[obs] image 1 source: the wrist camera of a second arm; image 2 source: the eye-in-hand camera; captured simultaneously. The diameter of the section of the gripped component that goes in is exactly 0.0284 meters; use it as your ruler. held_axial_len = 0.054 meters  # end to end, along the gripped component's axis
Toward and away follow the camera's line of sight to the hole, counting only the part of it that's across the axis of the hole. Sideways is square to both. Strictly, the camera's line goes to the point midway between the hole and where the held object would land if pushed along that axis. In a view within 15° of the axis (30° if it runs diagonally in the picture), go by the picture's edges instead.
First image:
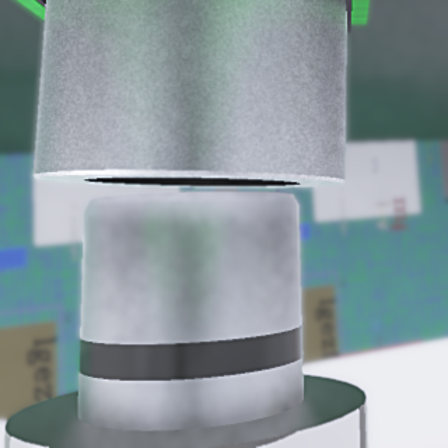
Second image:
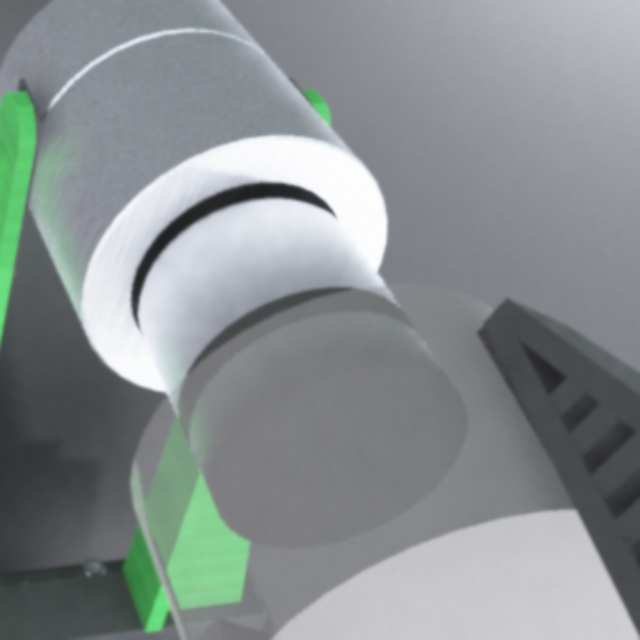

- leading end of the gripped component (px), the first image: (194,198)
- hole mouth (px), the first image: (195,182)
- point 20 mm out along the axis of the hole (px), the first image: (189,334)
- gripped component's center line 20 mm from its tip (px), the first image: (194,351)
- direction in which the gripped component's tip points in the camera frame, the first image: [-0.04, -0.98, 0.19]
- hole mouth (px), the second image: (238,275)
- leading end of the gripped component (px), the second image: (244,285)
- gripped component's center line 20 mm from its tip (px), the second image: (307,400)
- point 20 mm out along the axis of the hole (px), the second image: (307,383)
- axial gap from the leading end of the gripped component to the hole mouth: 2.1 mm
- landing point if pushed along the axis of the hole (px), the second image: (238,275)
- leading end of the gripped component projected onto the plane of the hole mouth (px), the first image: (195,182)
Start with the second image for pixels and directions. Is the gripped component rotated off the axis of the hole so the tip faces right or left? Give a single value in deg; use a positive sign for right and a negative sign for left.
+3
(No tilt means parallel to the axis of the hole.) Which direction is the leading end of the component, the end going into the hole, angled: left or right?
right
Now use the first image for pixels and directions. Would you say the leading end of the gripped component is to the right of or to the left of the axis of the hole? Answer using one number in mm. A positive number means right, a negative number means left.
0.0
